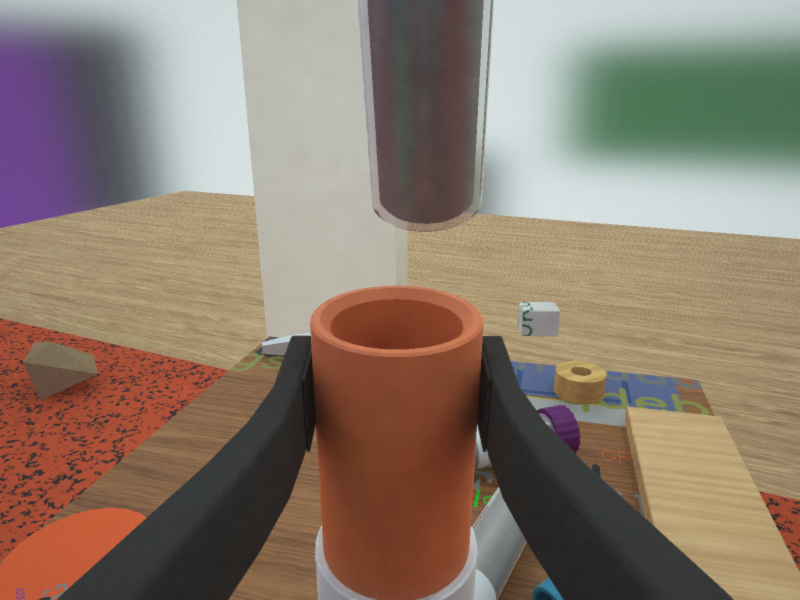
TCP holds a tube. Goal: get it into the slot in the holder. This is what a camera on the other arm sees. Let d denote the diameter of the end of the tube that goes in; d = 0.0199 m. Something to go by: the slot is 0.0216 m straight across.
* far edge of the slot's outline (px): (398,291)
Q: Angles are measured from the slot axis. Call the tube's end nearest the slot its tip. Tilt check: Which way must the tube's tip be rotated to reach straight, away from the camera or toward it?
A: The tip must be rotated 17° toward the camera.
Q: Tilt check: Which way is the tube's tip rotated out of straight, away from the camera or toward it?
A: The tip is rotated 17° away from the camera.
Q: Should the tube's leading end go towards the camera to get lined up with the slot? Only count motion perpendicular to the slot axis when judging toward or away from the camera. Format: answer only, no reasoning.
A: yes
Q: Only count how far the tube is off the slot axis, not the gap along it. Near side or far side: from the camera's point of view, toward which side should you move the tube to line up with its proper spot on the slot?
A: Near side
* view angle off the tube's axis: 60°
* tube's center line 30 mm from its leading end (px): (425,31)
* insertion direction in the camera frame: [0.00, 0.93, 0.37]
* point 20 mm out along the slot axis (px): (397,191)
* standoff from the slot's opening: 13.6 mm
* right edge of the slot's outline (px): (463,315)
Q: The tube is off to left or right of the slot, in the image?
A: Right
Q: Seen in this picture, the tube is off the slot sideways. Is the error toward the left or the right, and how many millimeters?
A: Toward the right, 4.8 mm
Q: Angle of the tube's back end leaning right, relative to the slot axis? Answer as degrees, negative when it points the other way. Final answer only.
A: -2
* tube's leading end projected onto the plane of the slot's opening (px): (424,275)
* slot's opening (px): (396,315)
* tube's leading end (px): (426,205)
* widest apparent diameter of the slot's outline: 134 px
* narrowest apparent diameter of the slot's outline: 53 px
